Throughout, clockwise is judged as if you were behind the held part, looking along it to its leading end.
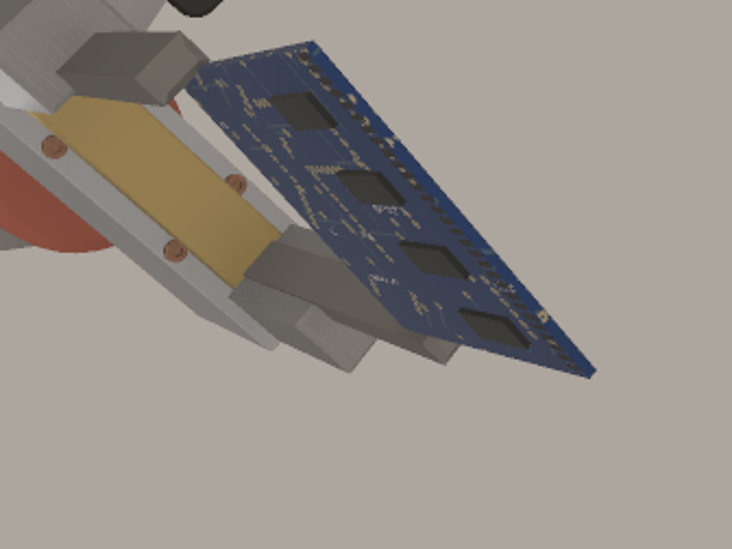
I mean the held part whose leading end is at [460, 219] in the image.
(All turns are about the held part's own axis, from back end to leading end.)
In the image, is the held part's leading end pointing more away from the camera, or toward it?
Toward
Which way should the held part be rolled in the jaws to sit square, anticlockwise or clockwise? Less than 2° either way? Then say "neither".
Clockwise
